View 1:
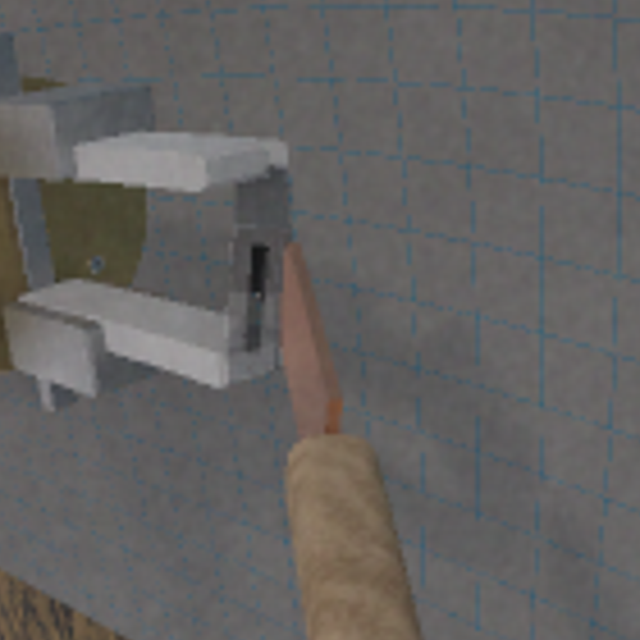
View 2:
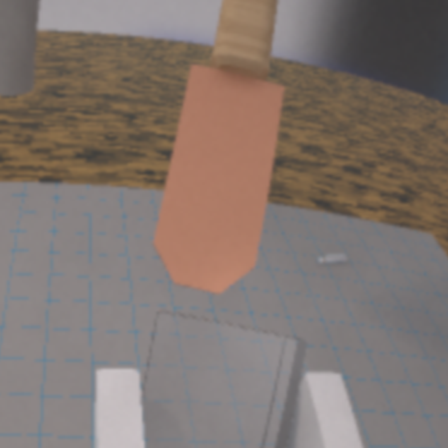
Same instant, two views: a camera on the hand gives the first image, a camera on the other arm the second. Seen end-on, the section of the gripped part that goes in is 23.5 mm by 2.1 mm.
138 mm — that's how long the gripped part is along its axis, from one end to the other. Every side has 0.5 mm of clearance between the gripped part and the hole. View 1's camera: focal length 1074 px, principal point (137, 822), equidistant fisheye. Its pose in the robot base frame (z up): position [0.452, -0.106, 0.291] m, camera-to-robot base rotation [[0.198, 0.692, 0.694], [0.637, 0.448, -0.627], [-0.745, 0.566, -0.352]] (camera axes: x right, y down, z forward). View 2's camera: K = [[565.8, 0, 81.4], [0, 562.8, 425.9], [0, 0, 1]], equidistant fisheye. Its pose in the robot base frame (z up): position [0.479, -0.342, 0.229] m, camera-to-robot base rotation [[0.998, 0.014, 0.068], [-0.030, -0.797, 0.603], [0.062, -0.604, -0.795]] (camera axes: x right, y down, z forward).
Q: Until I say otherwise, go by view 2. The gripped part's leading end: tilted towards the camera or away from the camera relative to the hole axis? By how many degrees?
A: towards, 6°
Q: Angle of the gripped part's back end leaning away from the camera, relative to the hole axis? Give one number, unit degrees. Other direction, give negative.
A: 6
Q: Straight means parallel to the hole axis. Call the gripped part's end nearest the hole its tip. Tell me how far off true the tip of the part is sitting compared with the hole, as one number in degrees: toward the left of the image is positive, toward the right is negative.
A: 2°
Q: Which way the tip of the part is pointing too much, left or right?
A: It points too much to the left.
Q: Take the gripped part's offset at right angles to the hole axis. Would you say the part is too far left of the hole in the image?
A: Yes
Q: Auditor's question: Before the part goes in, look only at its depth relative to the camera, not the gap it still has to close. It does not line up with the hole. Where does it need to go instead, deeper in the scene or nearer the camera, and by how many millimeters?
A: Nearer the camera, 4.3 mm
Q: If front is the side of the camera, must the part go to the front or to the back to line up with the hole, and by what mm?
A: To the front, 4.3 mm.
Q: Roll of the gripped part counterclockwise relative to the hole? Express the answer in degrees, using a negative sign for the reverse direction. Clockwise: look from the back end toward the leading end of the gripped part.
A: 3
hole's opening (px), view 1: (256, 301)
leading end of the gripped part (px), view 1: (285, 279)
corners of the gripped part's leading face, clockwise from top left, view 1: (284, 254), (289, 254), (287, 302), (281, 302)
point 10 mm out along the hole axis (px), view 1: (255, 324)
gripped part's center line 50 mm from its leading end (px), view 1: (322, 436)
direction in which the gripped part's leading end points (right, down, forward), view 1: [-0.01, -0.84, 0.54]
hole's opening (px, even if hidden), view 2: (231, 324)
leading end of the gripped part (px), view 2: (196, 288)
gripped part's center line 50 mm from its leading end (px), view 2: (233, 100)
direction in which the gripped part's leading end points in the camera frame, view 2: [-0.22, 0.97, 0.08]
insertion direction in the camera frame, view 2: [-0.17, 0.97, 0.17]
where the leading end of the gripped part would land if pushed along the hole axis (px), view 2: (191, 318)
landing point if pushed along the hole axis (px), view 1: (285, 264)
